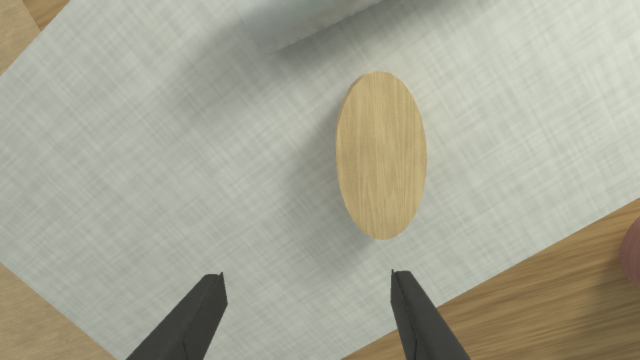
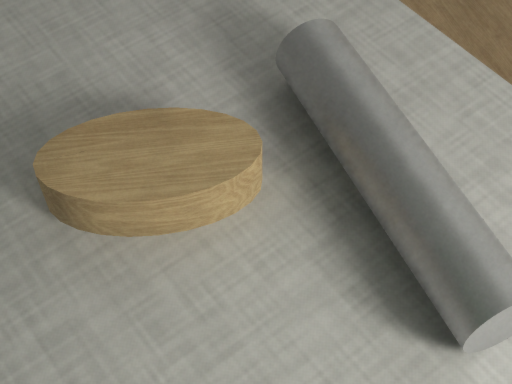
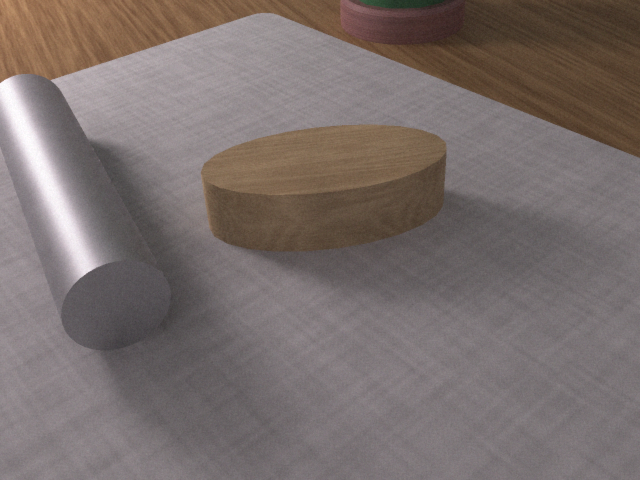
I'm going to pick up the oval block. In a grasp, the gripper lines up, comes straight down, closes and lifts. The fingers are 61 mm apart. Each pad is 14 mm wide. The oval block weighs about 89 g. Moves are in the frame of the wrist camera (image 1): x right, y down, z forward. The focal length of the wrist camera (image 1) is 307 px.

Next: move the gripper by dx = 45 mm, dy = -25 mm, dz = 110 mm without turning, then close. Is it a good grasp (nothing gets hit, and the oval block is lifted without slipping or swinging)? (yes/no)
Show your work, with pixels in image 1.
Open fingertips: [333, 200] and [418, 198]
Their height above the table: 12 mm
Way in: clear.
The fingers overlap it by 18 mm from their tips.
Width at the pads: 50 mm
Once gripped, the pads press on it about 10° from head-on.
Weight: about 89 g
Center of mass: [377, 157], 32 mm horizontally from the middle of where it's gripped
The pads can hold that.
Answer: yes

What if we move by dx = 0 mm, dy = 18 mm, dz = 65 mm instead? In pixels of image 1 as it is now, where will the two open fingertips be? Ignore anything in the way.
[259, 278] and [364, 277]
